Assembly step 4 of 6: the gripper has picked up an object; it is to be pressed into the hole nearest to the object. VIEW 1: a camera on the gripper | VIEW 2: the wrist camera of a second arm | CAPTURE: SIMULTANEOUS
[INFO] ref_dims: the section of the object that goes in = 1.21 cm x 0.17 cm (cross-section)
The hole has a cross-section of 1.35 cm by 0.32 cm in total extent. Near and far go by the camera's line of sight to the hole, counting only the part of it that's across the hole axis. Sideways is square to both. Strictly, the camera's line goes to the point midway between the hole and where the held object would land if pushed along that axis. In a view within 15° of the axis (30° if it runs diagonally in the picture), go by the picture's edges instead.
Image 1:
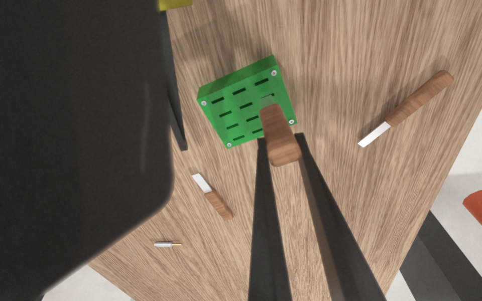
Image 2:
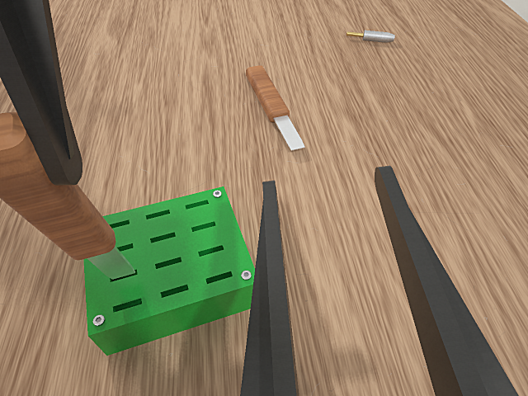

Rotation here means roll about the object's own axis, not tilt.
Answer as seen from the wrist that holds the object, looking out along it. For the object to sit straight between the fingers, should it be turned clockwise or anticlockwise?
Clockwise

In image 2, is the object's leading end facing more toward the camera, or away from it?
Away

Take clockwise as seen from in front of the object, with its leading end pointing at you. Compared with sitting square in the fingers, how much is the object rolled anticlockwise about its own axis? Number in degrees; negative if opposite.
-15

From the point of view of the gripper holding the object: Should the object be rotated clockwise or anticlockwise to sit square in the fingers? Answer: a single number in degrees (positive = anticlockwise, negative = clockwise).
-15

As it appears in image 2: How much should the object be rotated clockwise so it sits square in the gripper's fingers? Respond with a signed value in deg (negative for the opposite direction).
15
